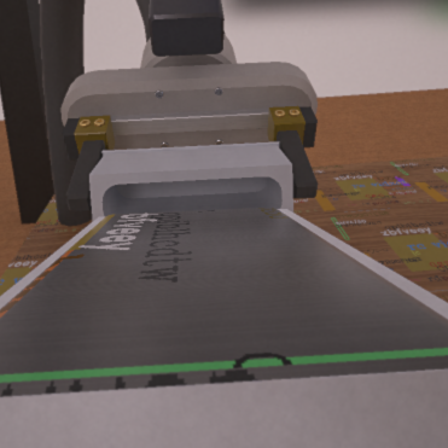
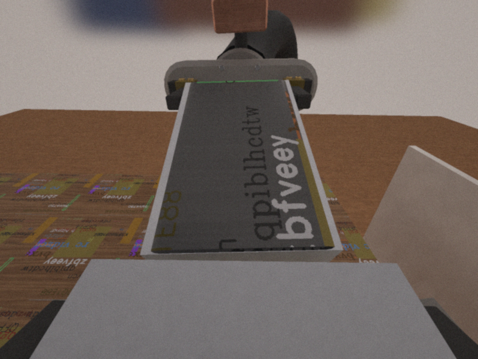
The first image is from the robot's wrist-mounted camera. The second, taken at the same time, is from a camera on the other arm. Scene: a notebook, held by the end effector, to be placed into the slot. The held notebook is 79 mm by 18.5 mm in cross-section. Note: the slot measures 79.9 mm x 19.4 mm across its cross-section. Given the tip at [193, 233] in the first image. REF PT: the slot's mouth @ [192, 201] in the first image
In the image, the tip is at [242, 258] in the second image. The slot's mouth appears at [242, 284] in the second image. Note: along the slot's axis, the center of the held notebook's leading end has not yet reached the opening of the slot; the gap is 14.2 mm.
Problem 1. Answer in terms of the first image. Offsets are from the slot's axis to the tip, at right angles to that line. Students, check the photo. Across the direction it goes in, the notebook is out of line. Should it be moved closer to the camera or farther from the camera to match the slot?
Closer
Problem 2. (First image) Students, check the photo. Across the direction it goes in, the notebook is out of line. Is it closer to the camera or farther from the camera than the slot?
Farther
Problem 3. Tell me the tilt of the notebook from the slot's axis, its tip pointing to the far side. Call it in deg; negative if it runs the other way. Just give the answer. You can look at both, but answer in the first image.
15
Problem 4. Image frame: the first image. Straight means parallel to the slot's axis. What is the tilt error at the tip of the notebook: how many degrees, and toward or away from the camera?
15° away from the camera
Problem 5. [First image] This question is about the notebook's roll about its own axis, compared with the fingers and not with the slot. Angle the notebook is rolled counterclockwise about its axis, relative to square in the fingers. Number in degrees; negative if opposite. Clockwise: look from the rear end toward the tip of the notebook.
0
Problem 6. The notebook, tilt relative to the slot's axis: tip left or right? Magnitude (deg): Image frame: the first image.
left, 1°
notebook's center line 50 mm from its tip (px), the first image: [196, 267]
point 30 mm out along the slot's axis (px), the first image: [192, 232]
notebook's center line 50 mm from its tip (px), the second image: [240, 166]
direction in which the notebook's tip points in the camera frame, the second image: [0.02, 0.80, -0.60]
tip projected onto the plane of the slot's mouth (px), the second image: [242, 294]
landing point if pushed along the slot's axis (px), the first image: [193, 218]
